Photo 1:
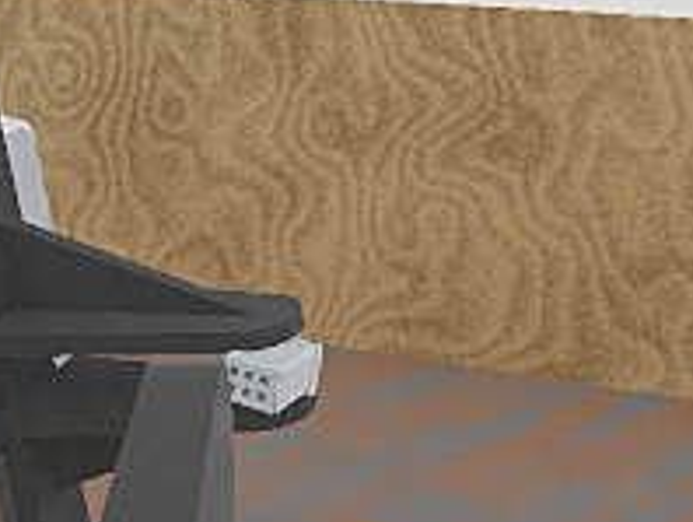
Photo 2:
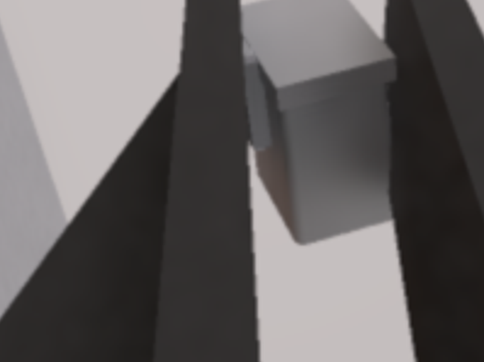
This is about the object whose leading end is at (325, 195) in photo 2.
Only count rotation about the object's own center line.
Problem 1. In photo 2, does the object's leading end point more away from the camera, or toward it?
Away
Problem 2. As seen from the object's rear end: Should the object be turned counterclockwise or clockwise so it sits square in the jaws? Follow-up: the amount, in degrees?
Clockwise, 16 deg
